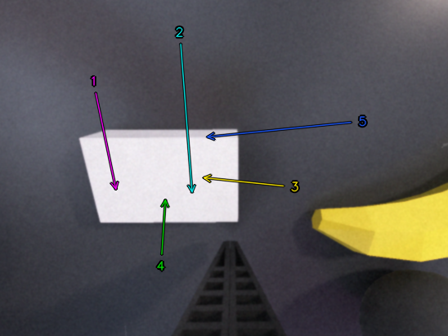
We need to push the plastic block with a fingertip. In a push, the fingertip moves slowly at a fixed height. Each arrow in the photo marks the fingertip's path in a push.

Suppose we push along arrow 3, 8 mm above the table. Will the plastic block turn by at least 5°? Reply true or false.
false

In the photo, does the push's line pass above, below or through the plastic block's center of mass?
Through it

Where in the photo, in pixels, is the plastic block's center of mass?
(170, 174)

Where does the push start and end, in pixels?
From (283, 186) to (203, 177)
